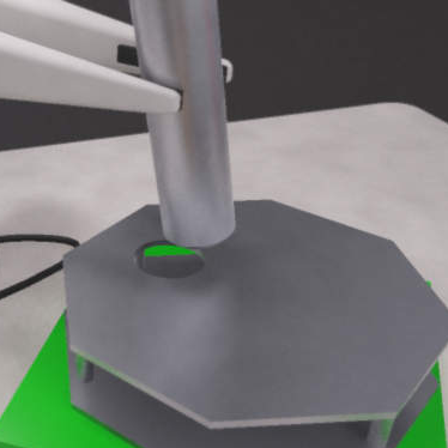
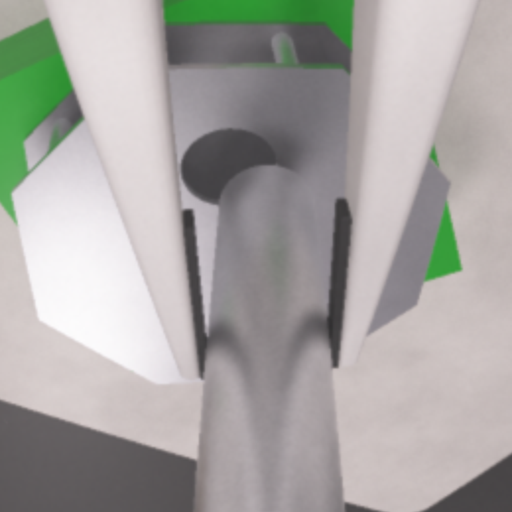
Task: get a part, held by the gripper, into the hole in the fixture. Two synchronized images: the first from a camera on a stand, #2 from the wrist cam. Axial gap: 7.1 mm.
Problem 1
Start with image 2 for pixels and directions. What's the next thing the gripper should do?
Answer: Swing the part's tail end 5 degrees right and 9 degrees farther from the camera, pivoting on its tip. Move the part 8 mm left and 6 mm closer to the camera. Then guide it straight in.
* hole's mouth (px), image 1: (169, 258)
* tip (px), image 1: (199, 233)
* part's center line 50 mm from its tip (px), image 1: (181, 78)
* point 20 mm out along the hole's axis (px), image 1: (173, 202)
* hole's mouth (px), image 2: (228, 168)
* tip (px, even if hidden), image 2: (267, 203)
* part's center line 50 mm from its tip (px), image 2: (268, 344)
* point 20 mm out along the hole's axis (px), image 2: (234, 223)
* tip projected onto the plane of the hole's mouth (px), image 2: (264, 184)
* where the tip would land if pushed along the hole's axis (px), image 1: (197, 252)
